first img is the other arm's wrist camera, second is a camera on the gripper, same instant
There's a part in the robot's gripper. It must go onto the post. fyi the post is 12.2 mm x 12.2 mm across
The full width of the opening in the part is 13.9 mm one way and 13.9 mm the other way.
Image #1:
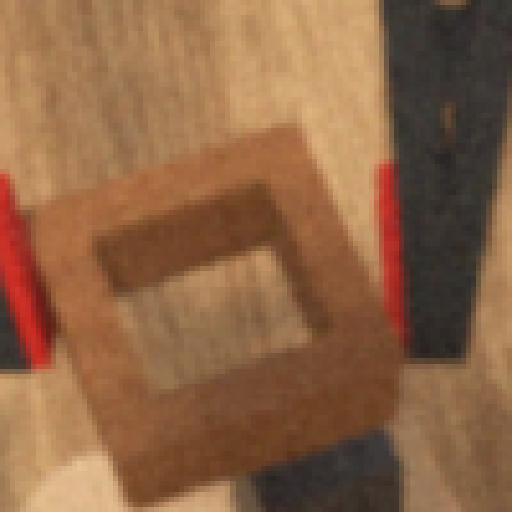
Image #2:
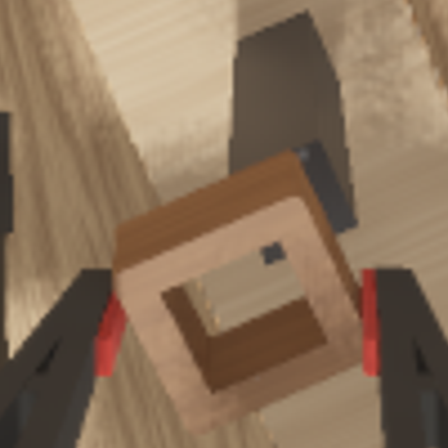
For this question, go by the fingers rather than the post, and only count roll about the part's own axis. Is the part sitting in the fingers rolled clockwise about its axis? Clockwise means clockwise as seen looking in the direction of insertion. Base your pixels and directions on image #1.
No

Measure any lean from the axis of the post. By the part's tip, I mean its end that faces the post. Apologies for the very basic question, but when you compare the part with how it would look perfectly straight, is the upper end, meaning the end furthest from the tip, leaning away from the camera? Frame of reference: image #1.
No

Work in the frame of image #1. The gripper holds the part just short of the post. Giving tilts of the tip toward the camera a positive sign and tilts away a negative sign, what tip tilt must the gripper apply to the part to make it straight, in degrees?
+7°
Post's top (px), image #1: (307, 429)
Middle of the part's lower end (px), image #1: (217, 347)
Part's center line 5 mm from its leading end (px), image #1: (214, 315)
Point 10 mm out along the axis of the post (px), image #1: (299, 360)
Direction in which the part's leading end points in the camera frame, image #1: [-0.01, 0.36, 0.93]
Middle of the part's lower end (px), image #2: (241, 264)
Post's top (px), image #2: (293, 202)
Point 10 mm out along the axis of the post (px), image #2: (294, 242)
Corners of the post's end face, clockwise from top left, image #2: (227, 178), (319, 138), (358, 226), (266, 266)
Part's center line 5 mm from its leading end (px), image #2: (243, 292)
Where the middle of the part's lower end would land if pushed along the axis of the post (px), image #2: (243, 211)
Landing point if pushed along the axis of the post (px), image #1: (233, 438)
